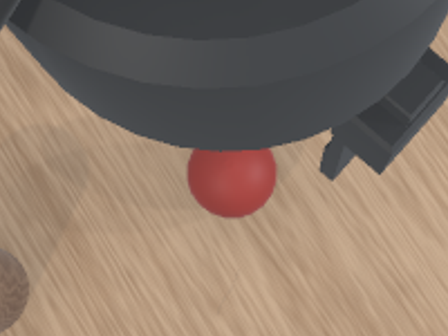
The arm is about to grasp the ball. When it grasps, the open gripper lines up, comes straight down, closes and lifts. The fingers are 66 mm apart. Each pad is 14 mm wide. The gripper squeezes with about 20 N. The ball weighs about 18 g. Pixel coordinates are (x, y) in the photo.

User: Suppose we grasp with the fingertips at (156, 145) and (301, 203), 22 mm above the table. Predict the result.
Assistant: It's held firmly, and lifts cleanly.
